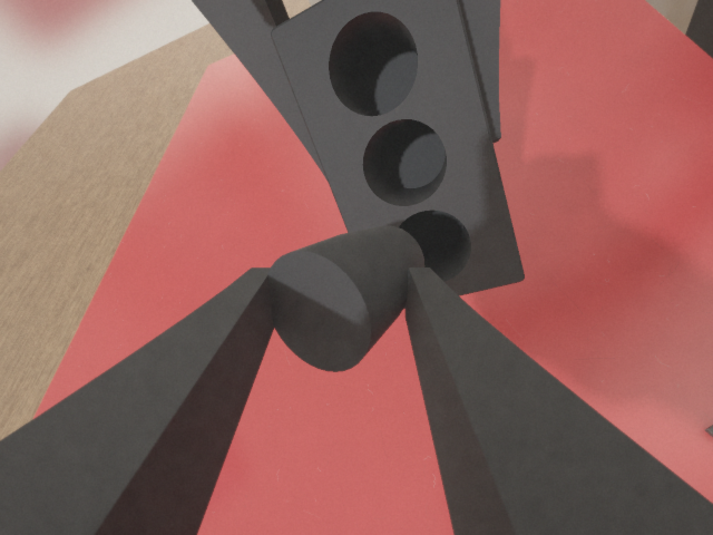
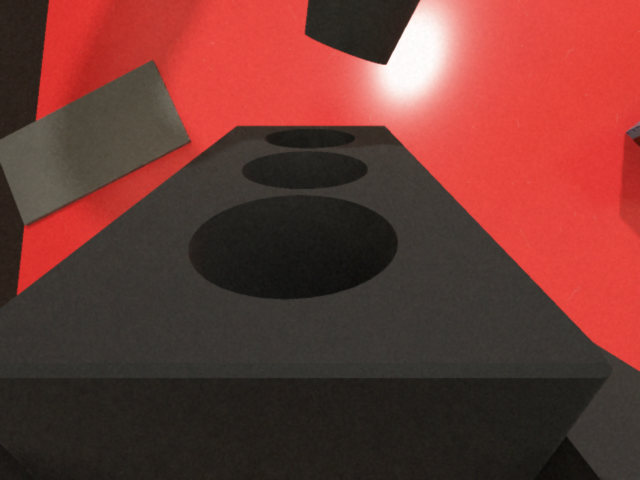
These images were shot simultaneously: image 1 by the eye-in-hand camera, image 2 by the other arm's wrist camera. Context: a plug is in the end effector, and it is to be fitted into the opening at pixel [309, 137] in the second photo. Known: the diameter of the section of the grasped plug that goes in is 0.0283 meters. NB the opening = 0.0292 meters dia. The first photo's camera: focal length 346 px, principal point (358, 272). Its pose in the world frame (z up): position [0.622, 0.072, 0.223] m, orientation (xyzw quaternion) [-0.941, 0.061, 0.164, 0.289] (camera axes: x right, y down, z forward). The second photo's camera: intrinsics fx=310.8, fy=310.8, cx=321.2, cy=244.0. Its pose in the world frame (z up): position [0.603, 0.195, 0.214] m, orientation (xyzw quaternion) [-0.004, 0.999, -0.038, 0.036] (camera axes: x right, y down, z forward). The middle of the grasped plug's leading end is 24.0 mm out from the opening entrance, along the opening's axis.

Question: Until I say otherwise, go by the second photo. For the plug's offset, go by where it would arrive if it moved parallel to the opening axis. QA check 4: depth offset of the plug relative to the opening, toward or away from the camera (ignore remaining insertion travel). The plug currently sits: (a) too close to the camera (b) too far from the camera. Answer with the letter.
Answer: a

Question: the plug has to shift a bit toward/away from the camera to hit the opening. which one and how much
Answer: away, 7.1 mm

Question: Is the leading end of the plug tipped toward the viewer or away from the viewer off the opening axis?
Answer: away

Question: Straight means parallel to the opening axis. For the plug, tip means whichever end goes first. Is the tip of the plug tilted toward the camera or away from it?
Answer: away

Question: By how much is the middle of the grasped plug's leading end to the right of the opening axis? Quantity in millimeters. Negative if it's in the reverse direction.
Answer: +10.4

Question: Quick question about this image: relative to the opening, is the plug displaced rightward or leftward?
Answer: It's displaced rightward.

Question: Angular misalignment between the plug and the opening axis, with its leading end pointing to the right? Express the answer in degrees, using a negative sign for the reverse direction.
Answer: -17

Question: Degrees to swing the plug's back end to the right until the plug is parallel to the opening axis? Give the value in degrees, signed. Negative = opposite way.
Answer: -17

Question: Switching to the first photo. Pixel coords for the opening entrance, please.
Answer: (430, 248)

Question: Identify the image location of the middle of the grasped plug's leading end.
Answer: (390, 261)

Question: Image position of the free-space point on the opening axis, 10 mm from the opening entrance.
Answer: (430, 257)

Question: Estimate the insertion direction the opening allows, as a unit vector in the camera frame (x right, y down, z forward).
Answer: [0.21, -0.38, 0.90]

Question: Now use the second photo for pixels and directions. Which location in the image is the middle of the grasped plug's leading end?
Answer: (346, 48)

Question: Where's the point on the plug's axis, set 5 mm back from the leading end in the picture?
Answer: (353, 26)

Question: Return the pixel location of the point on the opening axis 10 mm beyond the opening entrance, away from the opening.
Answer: (309, 103)

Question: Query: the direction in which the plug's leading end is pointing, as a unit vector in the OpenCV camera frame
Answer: [-0.30, 0.75, 0.59]

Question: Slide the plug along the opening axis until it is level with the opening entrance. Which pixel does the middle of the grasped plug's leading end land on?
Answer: (343, 142)

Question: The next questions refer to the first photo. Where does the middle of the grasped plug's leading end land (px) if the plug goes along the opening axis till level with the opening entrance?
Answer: (398, 238)
